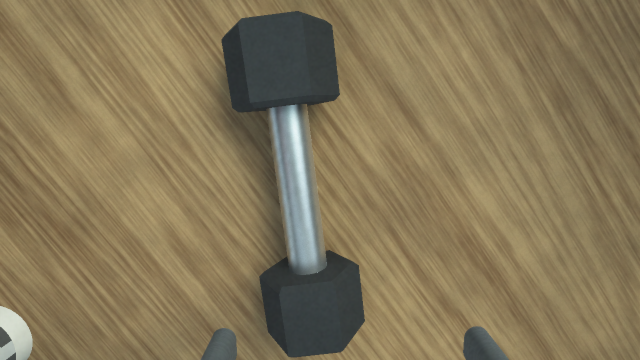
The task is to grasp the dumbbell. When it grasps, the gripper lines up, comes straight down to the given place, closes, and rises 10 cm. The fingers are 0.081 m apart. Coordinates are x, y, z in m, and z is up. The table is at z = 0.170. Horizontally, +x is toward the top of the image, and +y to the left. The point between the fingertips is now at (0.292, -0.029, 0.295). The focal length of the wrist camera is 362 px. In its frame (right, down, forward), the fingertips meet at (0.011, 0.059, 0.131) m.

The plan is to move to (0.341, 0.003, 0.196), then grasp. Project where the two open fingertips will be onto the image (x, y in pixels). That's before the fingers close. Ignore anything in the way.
(218, 171) and (351, 170)

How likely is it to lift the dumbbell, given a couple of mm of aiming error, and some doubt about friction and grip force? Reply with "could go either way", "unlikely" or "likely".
could go either way

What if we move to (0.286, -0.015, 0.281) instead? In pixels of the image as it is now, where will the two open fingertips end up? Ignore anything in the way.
(209, 334) and (410, 333)

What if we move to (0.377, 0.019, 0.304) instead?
(60, 104) and (330, 102)
